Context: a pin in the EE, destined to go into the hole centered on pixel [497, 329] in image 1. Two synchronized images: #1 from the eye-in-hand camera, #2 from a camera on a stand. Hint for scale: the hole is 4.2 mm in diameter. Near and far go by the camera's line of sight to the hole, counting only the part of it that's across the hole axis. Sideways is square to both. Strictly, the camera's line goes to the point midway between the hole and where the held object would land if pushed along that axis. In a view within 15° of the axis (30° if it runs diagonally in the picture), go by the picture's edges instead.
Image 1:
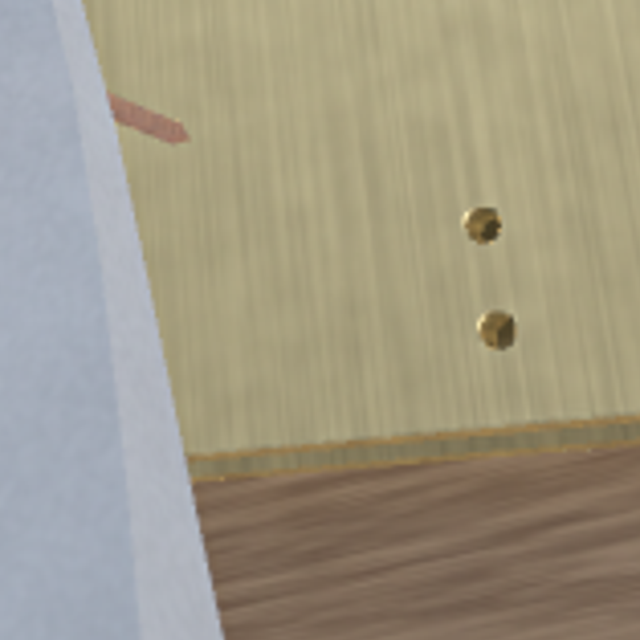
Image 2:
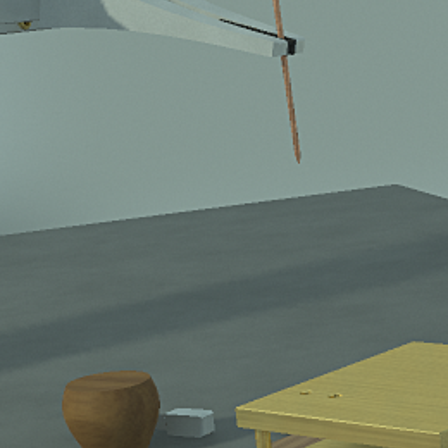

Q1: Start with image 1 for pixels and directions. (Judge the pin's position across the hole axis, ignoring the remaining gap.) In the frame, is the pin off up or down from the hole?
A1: up
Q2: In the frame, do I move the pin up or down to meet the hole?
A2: down
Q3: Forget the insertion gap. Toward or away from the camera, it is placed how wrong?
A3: Too far away from the camera
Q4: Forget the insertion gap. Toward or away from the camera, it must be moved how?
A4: Toward the camera
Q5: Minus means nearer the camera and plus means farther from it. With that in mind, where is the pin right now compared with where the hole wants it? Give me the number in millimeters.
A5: +5.2 mm
